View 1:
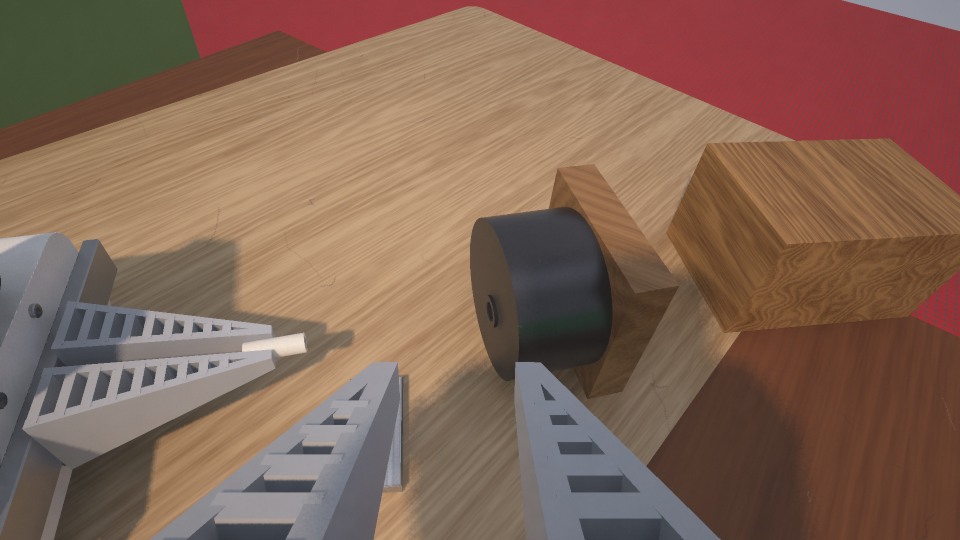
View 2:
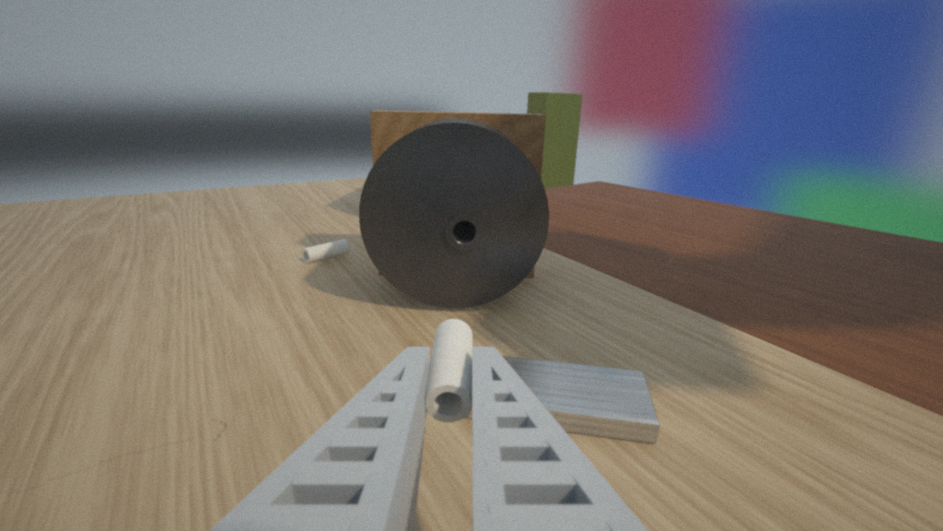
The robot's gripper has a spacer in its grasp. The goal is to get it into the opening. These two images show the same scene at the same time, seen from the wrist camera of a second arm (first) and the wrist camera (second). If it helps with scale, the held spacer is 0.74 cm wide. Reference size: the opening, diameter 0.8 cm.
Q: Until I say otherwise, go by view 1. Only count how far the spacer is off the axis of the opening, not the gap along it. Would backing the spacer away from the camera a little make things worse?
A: Yes
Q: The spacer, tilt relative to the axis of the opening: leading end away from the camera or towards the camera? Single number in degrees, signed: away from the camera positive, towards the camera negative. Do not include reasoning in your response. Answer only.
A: 0
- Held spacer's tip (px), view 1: (305, 342)
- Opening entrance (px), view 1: (489, 311)
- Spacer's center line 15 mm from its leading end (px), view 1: (262, 349)
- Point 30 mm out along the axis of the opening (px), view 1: (415, 324)
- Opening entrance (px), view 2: (464, 232)
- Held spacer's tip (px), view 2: (453, 335)
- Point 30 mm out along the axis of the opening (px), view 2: (462, 262)
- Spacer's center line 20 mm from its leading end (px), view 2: (448, 399)
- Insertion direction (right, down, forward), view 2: [0.00, -0.35, 0.94]
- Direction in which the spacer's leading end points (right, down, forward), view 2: [0.00, -0.35, 0.94]
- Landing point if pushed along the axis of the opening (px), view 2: (461, 233)
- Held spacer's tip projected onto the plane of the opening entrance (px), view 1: (488, 310)
